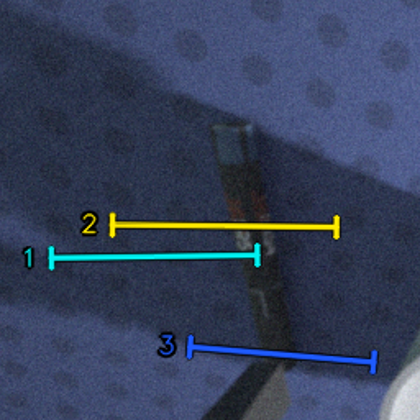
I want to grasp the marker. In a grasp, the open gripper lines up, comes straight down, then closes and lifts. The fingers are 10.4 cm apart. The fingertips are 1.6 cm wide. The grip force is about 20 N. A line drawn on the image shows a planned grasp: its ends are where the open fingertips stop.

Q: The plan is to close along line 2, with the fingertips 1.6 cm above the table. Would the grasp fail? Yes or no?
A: Yes
